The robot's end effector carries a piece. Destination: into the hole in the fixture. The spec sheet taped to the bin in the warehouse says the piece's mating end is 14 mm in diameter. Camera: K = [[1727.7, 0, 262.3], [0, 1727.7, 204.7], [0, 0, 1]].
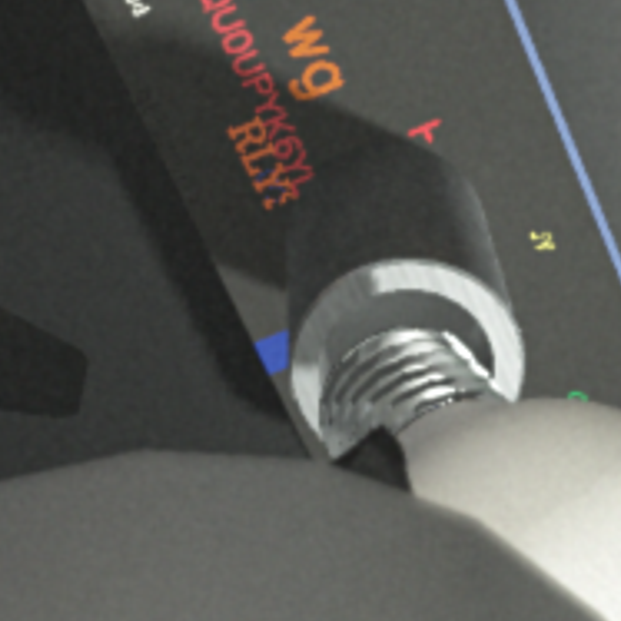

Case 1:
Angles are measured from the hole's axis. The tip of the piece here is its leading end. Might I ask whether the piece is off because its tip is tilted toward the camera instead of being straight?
Yes
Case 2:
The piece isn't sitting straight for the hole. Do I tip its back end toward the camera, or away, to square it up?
Toward
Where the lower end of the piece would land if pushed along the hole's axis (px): (387, 343)
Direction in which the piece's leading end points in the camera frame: [-0.27, -0.35, 0.90]
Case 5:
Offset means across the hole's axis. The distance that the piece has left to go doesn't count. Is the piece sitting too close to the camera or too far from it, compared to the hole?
Too close
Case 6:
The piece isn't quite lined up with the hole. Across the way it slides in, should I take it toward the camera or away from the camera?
away
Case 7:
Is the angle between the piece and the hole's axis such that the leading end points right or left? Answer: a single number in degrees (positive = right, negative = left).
-16
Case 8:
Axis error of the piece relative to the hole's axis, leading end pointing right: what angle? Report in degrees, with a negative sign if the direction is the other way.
-16
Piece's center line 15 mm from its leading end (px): (464, 491)
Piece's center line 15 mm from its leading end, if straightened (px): (407, 492)
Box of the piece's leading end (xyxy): [316, 324, 472, 471]
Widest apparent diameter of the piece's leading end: 165 px
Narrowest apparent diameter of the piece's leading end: 137 px
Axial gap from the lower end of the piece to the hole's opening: 11 mm
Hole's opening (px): (406, 369)
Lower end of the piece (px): (395, 399)
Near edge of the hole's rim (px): (395, 289)
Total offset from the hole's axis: 3 mm
